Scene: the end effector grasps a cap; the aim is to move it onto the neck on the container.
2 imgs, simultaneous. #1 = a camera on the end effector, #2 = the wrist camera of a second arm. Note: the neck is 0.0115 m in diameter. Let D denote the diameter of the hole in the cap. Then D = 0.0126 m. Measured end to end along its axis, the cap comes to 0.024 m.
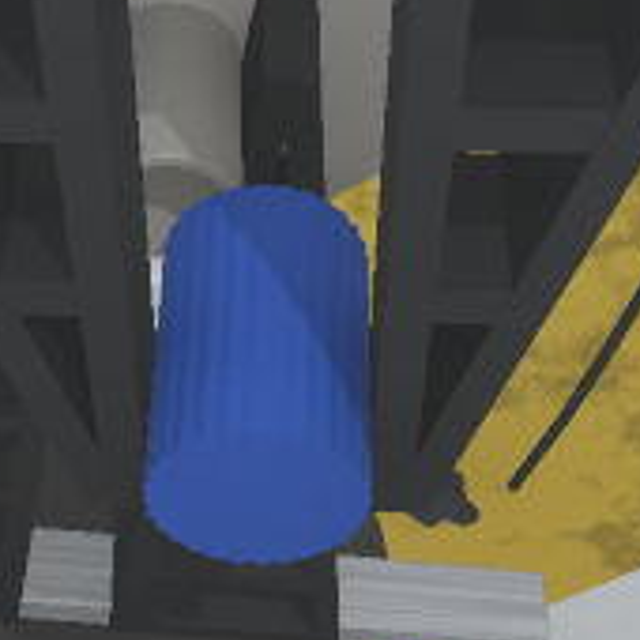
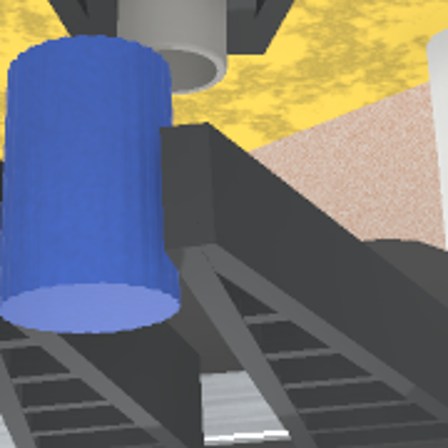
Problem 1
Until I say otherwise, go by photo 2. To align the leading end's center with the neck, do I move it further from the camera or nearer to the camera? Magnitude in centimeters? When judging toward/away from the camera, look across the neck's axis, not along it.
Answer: 0.19 cm further
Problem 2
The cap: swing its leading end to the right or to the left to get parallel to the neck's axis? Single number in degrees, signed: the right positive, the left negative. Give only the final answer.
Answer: 3
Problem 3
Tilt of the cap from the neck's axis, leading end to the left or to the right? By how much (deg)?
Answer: 3° left
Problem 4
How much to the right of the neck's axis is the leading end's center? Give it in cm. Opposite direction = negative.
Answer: -0.83
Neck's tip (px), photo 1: [169, 210]
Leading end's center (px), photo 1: [265, 258]
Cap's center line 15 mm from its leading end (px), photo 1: [260, 405]
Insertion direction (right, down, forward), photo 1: [-0.03, -0.81, 0.59]
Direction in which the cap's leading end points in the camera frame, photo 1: [0.01, -0.80, 0.59]
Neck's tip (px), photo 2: [171, 71]
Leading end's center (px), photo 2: [89, 75]
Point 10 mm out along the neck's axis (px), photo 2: [170, 161]
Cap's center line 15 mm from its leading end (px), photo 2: [89, 216]
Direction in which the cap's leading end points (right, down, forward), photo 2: [-0.05, -0.87, 0.50]
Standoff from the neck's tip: 0.16 cm
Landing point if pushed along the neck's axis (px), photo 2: [90, 60]
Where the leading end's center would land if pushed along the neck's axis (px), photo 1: [265, 244]
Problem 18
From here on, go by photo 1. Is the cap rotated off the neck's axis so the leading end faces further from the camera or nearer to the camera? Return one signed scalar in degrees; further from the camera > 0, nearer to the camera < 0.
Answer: 0
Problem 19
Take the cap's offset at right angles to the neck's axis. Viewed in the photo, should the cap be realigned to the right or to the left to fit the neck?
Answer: Left
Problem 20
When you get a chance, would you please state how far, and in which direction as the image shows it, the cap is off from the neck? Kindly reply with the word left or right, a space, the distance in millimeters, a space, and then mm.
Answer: right 7.6 mm
